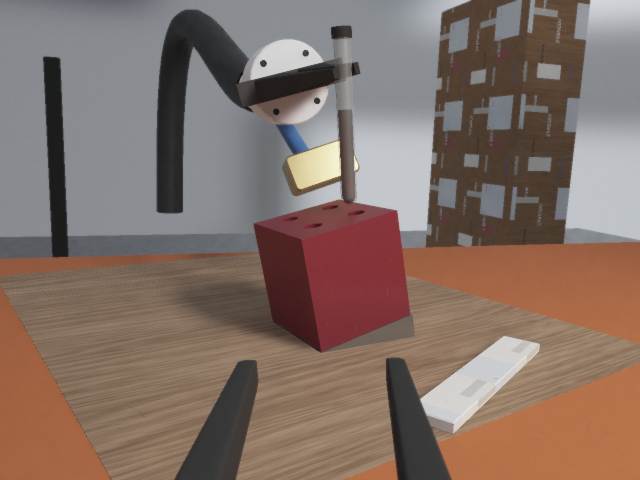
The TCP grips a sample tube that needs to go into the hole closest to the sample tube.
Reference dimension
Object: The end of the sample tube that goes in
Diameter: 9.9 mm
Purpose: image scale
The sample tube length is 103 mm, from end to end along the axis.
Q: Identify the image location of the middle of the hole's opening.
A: x=355, y=212
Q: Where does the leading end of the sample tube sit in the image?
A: x=349, y=204
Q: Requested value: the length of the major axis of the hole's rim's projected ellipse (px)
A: 17 px
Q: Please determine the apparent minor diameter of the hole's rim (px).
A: 4 px
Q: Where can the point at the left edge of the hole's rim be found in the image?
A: x=347, y=214
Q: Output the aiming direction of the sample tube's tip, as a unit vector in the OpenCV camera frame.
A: [0.05, 0.96, 0.26]
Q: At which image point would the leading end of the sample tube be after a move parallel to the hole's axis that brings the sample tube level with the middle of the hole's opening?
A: x=350, y=210
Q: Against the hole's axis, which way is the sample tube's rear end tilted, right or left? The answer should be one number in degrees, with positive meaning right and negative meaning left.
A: 6
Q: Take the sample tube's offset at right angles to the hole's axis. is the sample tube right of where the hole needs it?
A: no
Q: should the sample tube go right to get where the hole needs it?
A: yes
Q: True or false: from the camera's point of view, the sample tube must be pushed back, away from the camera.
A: False
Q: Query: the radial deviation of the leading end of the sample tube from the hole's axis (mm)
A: 9 mm
